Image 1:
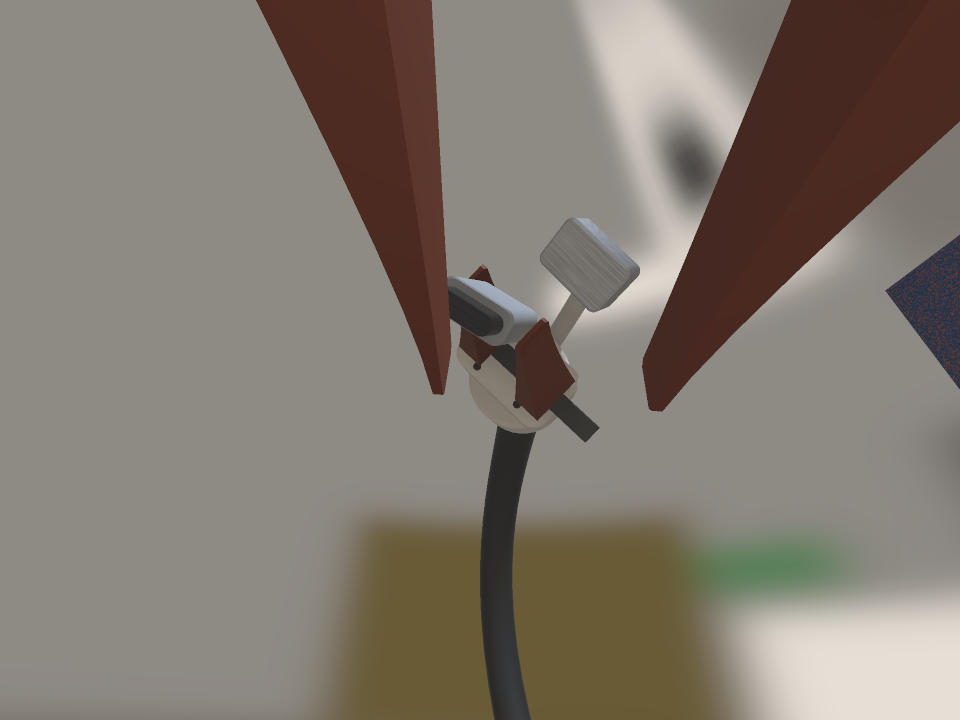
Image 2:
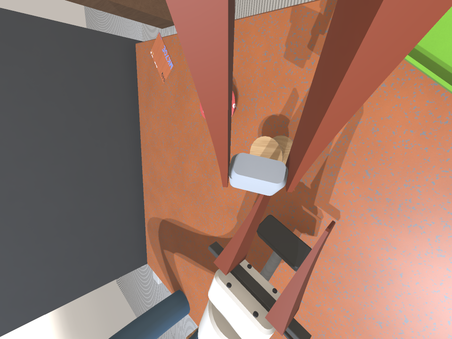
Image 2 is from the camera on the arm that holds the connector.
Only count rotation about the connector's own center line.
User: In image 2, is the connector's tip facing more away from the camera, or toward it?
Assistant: away

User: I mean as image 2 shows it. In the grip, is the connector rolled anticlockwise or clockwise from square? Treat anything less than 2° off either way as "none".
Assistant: clockwise

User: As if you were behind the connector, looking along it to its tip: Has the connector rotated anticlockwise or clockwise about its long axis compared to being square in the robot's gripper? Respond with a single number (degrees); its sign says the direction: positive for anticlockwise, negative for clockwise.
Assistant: -10

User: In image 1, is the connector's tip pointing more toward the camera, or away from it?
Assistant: toward
